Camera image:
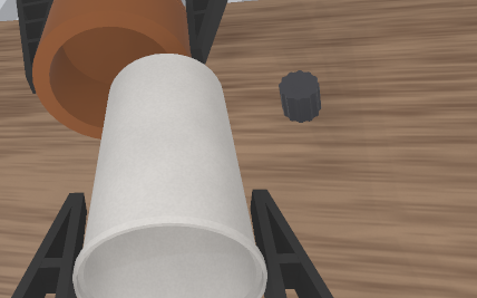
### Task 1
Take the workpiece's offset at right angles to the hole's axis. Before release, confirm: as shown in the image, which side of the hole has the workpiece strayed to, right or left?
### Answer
Right
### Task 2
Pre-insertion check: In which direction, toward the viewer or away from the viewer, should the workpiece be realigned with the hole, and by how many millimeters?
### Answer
Toward the viewer, 2.2 mm
